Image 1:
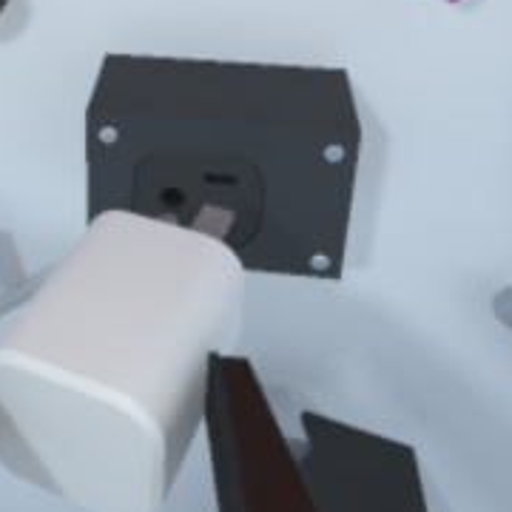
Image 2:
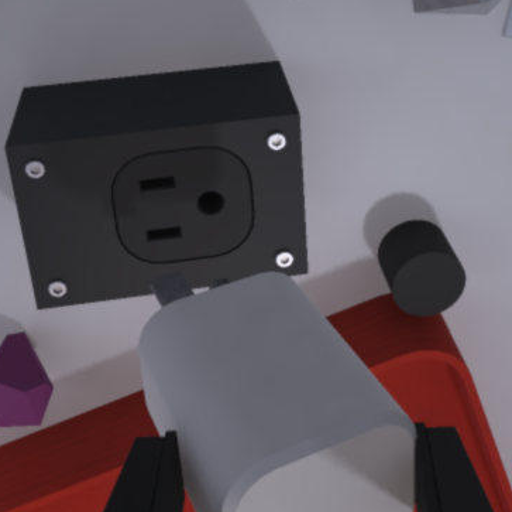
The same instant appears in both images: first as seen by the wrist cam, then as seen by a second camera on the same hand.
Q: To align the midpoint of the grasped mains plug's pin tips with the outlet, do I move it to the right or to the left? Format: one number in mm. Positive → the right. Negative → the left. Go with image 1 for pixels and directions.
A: 0
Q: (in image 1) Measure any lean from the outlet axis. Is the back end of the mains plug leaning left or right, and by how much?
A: Left, 17°
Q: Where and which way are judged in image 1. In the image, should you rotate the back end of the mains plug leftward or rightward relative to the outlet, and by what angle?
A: Rightward, 17°
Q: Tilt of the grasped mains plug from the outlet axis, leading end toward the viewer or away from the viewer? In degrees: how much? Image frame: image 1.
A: toward, 1°
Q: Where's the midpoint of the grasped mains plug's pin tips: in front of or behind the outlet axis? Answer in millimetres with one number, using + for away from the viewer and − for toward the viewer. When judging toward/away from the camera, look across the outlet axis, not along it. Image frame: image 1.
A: -8
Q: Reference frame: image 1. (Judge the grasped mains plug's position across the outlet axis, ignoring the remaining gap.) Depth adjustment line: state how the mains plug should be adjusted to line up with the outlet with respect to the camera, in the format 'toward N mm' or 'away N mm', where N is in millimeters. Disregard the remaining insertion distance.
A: away 8 mm
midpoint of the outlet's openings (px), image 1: (197, 200)
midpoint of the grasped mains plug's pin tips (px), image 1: (195, 228)
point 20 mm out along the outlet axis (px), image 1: (192, 253)
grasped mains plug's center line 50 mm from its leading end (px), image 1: (91, 399)
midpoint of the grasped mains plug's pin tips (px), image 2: (191, 295)
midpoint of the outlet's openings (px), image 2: (184, 206)
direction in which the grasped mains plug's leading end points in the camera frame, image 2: [-0.43, -0.33, 0.84]
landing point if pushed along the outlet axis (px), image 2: (186, 237)
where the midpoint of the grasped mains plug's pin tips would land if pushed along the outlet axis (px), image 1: (199, 171)
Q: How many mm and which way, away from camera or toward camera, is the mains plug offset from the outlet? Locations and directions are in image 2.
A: 8 mm away from the camera.
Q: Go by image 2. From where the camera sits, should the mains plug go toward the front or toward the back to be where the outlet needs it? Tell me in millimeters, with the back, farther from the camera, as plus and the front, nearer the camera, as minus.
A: -8 mm
